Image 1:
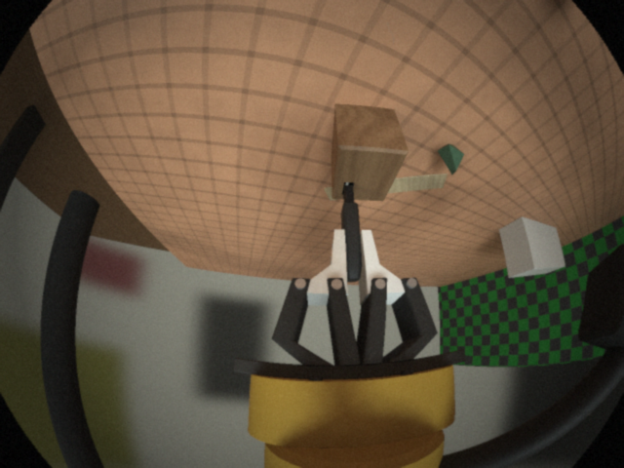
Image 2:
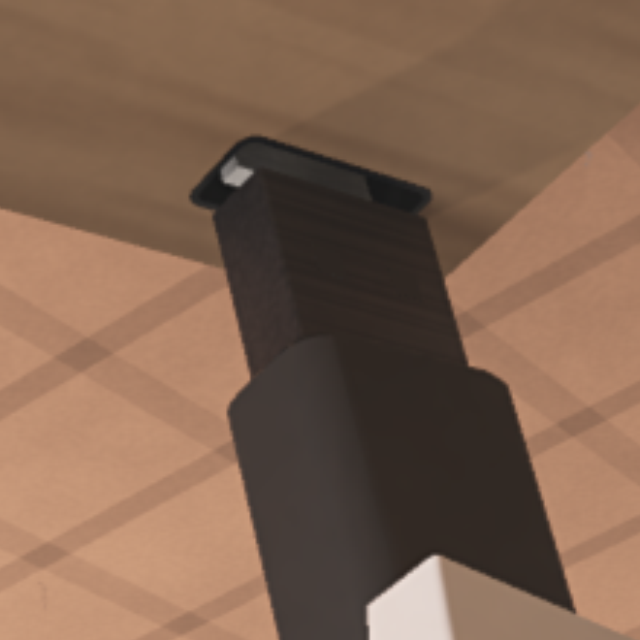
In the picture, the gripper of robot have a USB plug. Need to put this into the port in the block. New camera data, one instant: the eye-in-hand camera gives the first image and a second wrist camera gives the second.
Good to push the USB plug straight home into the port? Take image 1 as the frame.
Yes. It's lined up and straight, so guide it straight in.

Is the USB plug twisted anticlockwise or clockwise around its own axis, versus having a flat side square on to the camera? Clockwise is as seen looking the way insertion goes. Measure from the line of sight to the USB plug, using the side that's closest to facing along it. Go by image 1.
Clockwise
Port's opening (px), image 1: (347, 188)
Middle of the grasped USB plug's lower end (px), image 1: (348, 190)
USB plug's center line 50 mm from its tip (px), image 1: (352, 275)
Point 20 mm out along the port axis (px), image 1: (349, 219)
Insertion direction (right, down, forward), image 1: [0.03, -0.93, 0.37]
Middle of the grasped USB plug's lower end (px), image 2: (319, 214)
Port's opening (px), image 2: (312, 196)
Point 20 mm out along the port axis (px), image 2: (393, 503)
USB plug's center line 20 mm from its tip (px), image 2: (401, 522)
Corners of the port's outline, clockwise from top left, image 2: (248, 139), (428, 194), (370, 249), (193, 197)
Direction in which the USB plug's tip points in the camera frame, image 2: [-0.15, -0.87, 0.47]
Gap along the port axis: 1.2 mm
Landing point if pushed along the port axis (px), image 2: (315, 196)
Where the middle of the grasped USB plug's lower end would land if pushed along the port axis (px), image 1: (347, 189)
